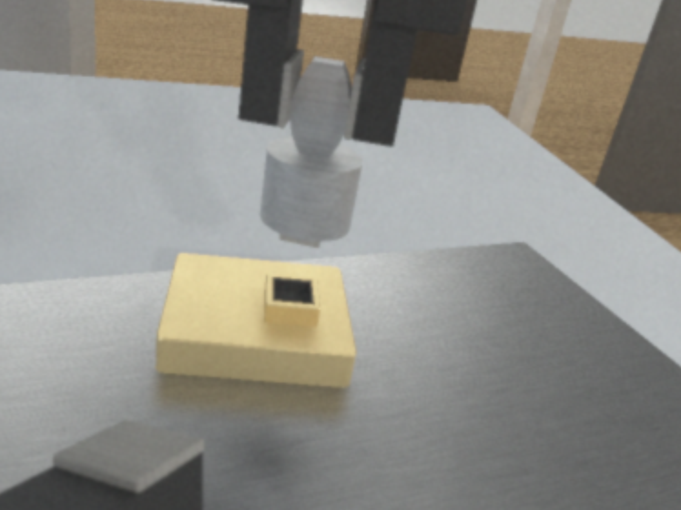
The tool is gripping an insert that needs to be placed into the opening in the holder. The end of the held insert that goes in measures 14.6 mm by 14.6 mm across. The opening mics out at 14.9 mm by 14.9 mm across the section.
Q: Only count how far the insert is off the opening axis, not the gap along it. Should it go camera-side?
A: No.
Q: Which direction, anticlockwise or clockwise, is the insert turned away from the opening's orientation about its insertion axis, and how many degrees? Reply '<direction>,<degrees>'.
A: clockwise,13
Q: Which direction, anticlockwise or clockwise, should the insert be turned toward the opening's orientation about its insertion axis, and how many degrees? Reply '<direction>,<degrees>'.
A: anticlockwise,13
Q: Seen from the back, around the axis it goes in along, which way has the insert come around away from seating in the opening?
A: Clockwise
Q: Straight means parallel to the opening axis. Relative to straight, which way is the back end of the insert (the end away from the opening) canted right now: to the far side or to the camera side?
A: Camera side
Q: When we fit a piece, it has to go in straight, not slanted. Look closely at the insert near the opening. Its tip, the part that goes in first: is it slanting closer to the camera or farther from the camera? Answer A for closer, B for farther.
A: B
